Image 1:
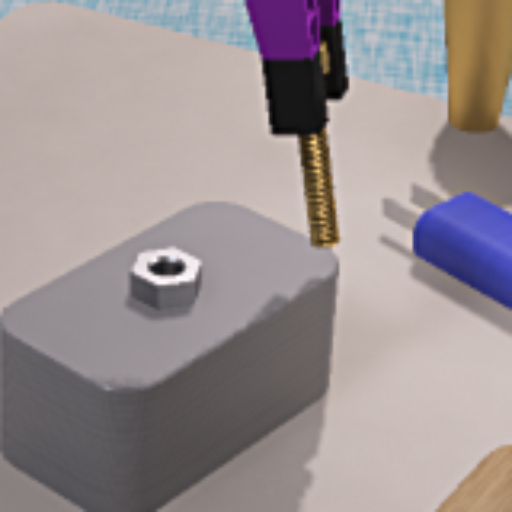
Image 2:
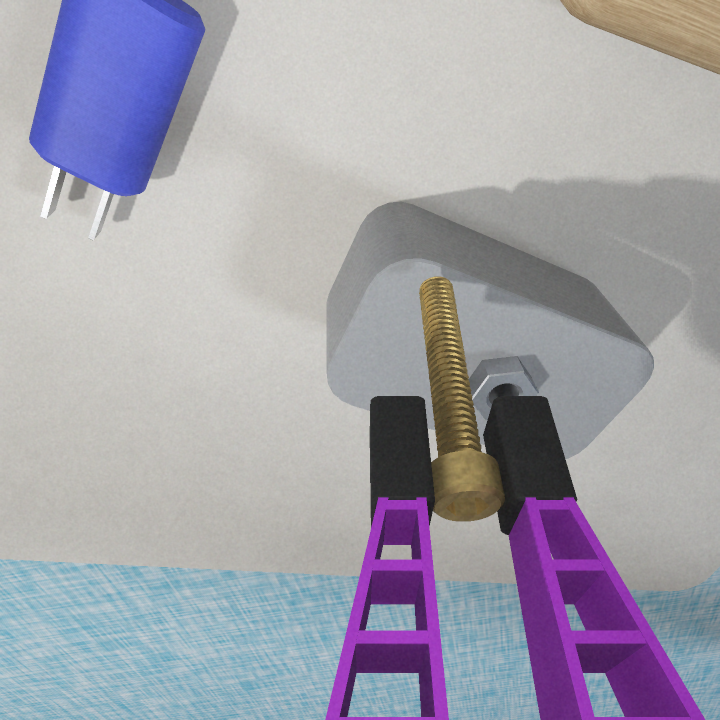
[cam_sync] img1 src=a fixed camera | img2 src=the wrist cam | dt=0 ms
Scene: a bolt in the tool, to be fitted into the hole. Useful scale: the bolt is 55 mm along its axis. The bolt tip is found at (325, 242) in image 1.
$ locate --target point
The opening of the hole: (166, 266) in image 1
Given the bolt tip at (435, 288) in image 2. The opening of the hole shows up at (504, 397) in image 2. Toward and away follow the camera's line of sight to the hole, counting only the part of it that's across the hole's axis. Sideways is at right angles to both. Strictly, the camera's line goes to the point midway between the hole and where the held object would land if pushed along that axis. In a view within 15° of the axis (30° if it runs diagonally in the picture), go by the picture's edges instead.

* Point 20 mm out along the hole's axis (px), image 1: (169, 198)

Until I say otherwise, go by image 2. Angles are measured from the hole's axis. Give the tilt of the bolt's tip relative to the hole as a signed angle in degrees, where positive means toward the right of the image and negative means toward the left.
+7°

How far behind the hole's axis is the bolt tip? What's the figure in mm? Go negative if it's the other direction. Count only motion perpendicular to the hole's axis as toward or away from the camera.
-42

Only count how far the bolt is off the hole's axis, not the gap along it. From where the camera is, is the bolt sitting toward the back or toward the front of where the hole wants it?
front
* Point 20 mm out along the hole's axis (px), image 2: (526, 449)
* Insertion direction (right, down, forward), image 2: [-0.05, -0.59, 0.80]
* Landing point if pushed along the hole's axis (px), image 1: (325, 249)
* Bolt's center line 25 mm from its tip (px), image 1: (314, 154)
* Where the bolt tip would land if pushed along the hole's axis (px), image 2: (434, 284)

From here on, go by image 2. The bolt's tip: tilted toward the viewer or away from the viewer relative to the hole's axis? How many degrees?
Toward, 9°

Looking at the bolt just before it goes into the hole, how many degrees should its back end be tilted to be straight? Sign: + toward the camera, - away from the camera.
+9°
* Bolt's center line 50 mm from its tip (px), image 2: (463, 479)

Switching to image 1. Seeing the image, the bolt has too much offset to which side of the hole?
The right

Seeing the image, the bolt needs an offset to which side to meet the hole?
The left
